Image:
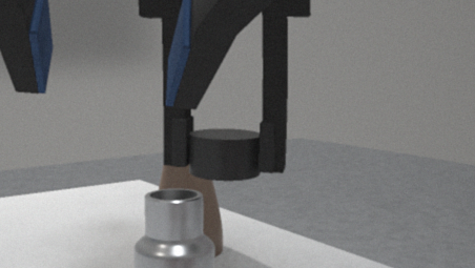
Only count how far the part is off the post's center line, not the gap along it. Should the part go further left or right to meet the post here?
left
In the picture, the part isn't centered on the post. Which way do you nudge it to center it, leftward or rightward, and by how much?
Leftward, 25.5 mm
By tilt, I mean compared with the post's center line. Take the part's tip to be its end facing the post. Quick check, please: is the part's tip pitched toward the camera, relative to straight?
No
